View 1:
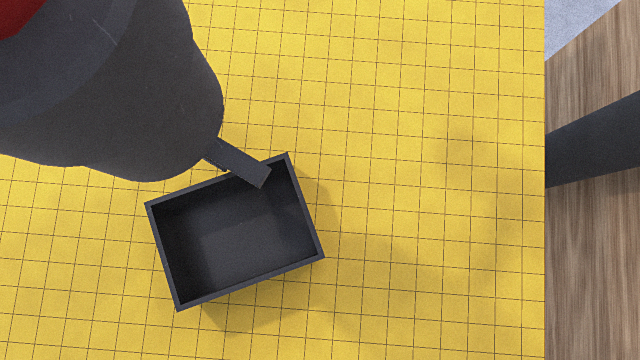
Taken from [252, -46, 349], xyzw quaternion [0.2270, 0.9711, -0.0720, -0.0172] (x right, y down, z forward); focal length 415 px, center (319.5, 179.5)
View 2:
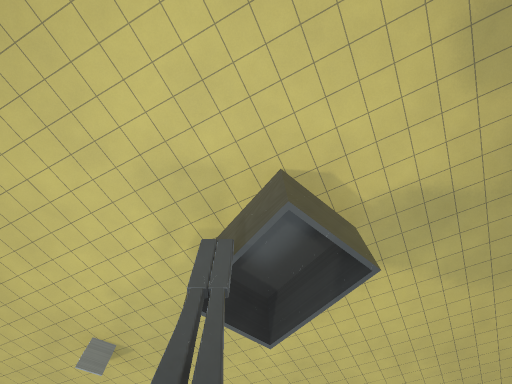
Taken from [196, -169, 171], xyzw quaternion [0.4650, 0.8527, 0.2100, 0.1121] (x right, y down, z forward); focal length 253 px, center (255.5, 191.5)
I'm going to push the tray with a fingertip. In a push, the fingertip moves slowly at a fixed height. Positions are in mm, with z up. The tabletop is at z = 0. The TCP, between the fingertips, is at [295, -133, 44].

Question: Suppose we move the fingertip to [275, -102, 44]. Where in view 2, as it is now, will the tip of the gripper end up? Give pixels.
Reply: [275, 243]

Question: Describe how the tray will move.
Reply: It slides, and turns clockwise by about 25° (seen from above).

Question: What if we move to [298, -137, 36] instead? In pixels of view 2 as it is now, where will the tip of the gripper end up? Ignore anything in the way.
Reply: [213, 236]

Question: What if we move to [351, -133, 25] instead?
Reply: [186, 275]

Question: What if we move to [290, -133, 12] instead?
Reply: [226, 211]

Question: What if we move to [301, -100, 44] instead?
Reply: [256, 270]

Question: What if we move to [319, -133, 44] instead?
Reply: [200, 267]

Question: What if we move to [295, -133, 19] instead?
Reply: [222, 221]
